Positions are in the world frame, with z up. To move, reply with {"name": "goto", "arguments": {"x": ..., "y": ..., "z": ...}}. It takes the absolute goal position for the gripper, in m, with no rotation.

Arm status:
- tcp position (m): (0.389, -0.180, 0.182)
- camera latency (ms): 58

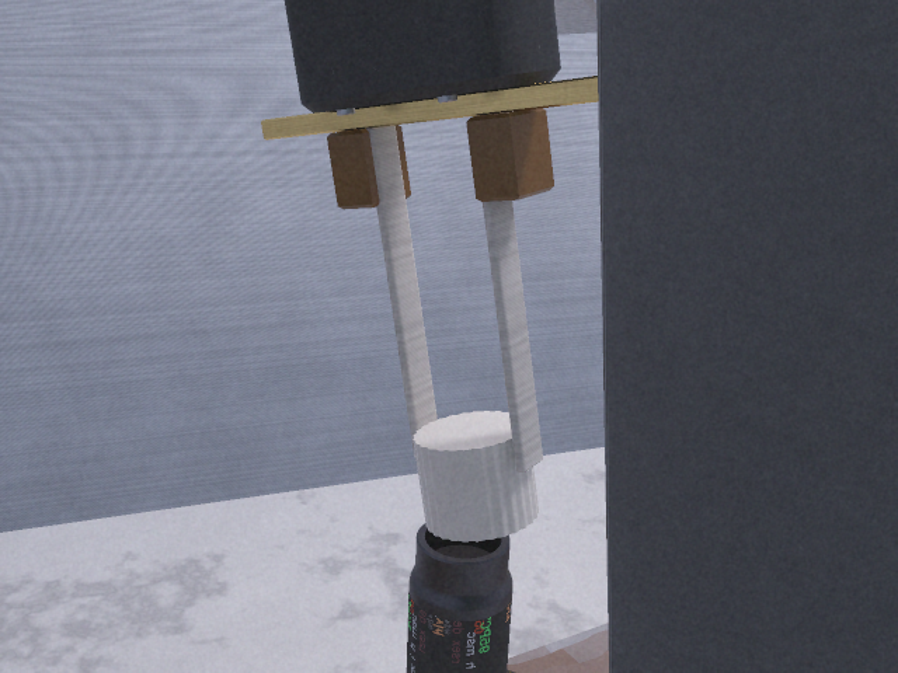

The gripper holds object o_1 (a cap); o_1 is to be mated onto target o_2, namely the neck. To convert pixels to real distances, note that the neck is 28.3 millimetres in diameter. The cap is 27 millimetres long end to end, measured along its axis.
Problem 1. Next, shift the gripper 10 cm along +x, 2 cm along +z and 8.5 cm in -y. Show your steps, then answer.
Now at (0.389, -0.180, 0.182)
Move by (0.100, -0.085, 0.020)
x: 0.389 + 0.100 = 0.489
y: -0.180 - 0.085 = -0.265
z: 0.182 + 0.020 = 0.202
Answer: {"name": "goto", "arguments": {"x": 0.489, "y": -0.265, "z": 0.202}}
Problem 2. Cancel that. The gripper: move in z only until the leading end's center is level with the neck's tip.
{"name": "goto", "arguments": {"x": 0.389, "y": -0.180, "z": 0.172}}
